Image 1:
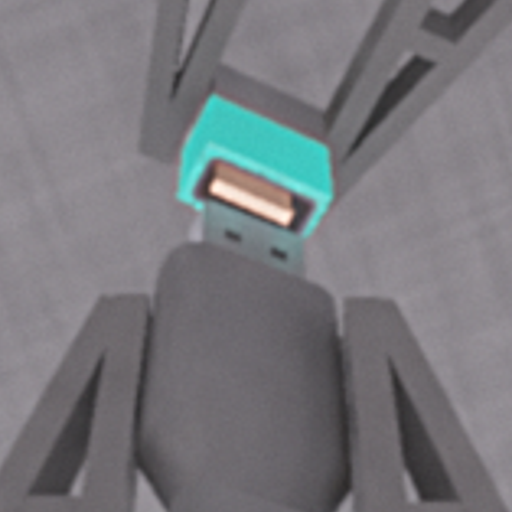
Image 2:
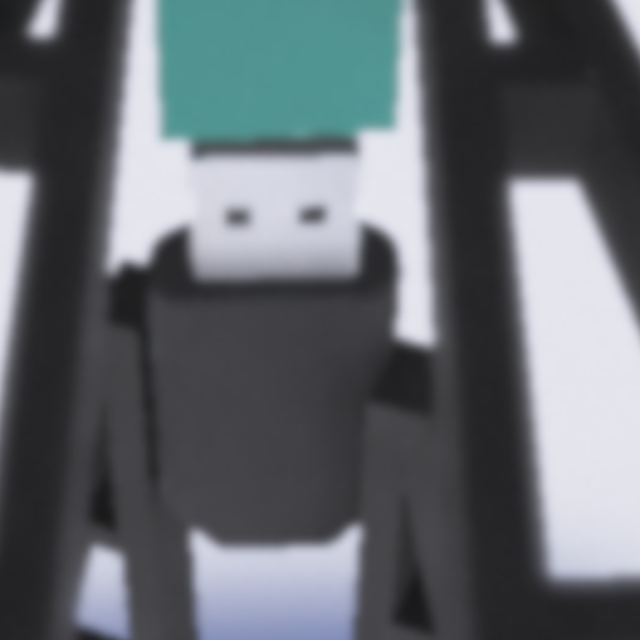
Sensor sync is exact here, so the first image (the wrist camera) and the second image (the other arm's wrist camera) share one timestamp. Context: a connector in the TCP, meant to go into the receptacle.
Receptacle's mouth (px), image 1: (255, 199)
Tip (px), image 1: (247, 233)
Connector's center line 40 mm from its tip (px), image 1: (244, 484)
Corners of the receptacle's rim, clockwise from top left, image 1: (214, 159), (314, 204), (293, 238), (195, 195)
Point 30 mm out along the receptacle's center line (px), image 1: (253, 360)
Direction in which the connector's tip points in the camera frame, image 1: [0.04, -0.60, 0.80]
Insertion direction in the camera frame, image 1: [0.04, -0.60, 0.80]
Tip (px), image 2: (274, 134)
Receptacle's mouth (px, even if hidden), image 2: (274, 102)
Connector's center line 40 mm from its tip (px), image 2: (274, 490)
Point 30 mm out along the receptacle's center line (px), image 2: (273, 398)
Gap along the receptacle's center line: 4.5 mm
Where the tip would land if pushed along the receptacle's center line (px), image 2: (274, 84)
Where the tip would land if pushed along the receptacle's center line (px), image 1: (248, 213)
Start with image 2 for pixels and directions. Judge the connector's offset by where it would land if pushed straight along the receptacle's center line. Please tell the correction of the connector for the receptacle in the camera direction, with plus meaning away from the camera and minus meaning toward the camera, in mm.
-1.9 mm
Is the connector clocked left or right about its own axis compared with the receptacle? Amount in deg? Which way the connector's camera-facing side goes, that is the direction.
Left, 2.3 deg
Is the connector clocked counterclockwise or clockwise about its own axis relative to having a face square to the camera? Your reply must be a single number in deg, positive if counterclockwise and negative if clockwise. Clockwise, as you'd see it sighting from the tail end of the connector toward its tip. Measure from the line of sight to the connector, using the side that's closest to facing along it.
-1.6
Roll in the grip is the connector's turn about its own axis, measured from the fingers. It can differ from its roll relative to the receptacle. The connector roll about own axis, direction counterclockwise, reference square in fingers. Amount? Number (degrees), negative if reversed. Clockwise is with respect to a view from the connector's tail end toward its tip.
-24.0
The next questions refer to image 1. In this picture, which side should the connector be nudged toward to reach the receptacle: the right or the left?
It should be nudged toward the right.
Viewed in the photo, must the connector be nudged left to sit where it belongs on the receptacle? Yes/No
No
